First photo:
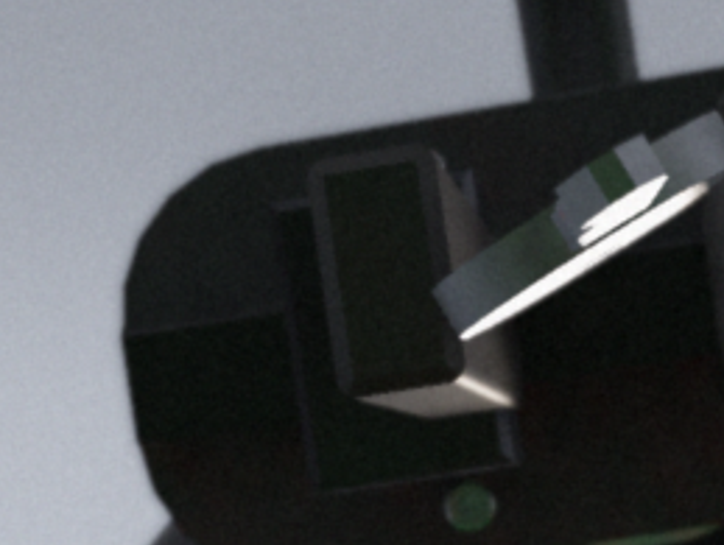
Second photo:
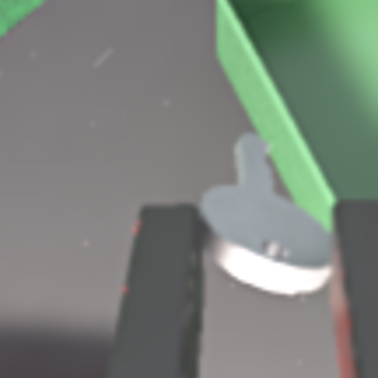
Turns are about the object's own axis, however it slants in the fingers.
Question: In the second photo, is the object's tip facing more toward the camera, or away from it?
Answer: Away
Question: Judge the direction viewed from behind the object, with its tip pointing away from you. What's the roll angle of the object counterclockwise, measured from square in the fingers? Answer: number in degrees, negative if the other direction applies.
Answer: -23
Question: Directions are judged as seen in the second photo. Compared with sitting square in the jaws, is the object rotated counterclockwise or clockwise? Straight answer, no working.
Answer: Clockwise
